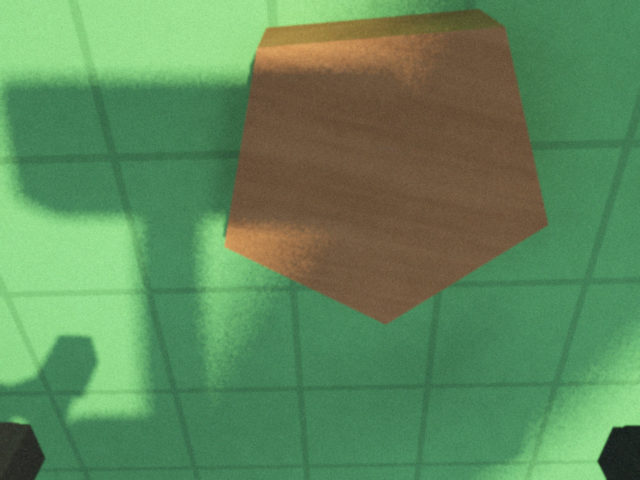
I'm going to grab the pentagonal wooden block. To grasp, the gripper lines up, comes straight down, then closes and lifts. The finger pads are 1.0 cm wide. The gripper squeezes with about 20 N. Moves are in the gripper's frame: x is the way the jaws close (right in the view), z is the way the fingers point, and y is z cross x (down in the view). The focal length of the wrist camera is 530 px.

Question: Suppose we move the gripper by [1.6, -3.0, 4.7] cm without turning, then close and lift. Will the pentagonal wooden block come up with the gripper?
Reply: Yes
